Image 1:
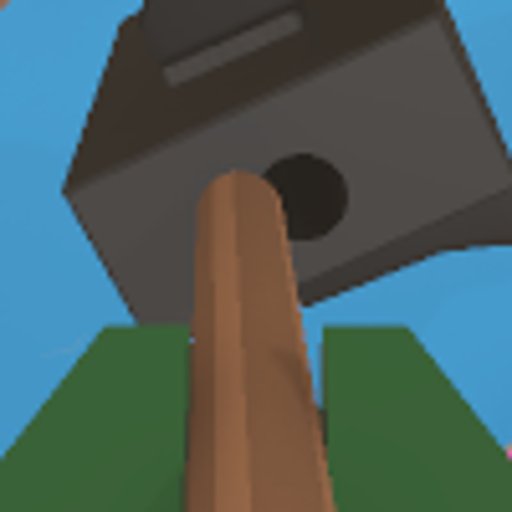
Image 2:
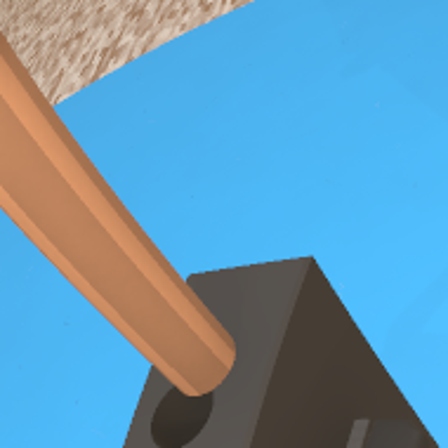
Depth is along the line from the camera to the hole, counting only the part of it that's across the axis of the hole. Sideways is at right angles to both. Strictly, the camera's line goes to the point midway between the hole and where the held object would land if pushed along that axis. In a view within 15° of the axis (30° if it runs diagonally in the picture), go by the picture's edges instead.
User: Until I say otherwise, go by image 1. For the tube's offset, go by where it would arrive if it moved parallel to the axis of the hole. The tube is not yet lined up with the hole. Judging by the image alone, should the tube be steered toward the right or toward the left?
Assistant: Toward the right
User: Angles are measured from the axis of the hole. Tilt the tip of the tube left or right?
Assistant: Right
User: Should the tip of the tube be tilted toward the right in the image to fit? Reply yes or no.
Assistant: yes
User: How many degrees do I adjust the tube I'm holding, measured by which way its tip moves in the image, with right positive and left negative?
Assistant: 2°
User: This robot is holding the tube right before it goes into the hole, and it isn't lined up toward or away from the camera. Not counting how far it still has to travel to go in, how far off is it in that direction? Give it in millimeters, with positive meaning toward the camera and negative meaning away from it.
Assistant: -1.4 mm
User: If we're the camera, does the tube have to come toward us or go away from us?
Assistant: toward us
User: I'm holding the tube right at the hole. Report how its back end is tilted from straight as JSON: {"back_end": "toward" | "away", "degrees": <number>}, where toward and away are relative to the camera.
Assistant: {"back_end": "toward", "degrees": 7}
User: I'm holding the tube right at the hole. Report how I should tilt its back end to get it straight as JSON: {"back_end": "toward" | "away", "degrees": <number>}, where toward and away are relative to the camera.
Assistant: {"back_end": "away", "degrees": 7}
